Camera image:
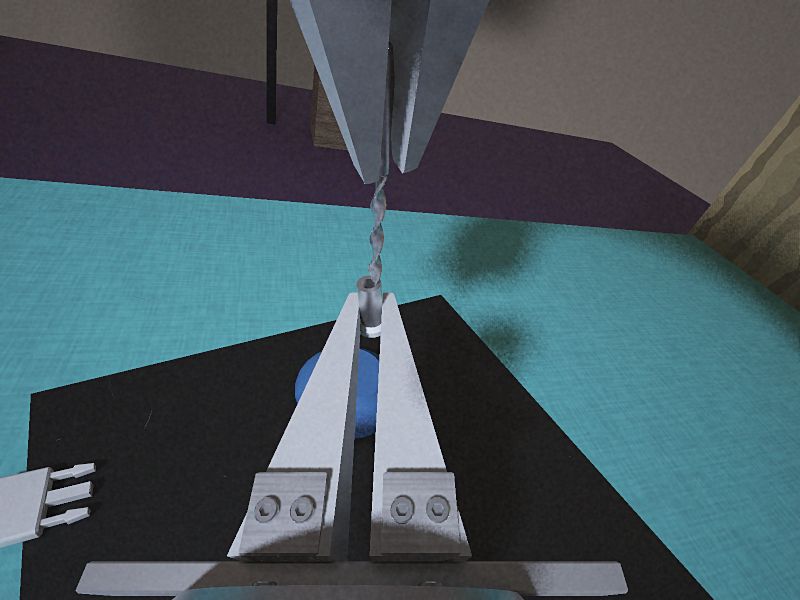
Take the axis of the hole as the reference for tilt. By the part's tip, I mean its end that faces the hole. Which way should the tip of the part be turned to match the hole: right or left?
Right

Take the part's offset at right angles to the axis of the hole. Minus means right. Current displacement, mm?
-2 mm

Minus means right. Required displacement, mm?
2 mm

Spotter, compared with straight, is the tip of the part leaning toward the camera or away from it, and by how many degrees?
Toward the camera, 2°
